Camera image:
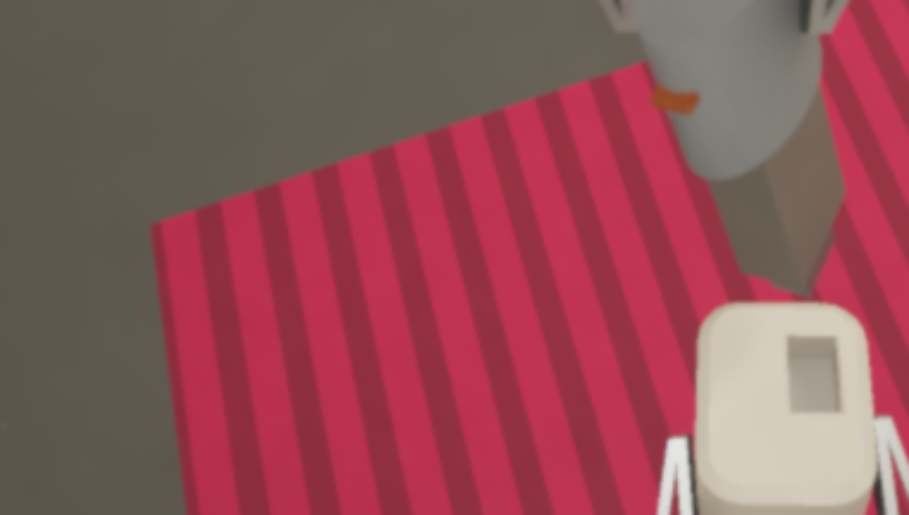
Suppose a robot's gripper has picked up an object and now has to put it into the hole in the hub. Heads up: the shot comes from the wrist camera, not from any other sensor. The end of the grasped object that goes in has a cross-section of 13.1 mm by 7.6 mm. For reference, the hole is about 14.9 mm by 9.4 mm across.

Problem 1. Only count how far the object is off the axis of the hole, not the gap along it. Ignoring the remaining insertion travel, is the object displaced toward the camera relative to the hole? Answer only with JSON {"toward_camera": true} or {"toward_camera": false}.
{"toward_camera": false}
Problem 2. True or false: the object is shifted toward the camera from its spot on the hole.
False
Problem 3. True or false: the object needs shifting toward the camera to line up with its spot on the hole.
True
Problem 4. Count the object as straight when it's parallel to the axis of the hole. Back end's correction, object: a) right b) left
a
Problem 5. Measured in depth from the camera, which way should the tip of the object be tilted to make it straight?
Away from the camera
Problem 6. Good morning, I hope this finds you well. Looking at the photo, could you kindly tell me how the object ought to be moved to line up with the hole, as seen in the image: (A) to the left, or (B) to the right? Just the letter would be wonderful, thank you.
B
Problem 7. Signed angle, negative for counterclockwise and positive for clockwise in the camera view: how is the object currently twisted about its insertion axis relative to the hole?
25°
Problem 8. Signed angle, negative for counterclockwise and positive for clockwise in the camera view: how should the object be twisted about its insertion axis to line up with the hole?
-25°
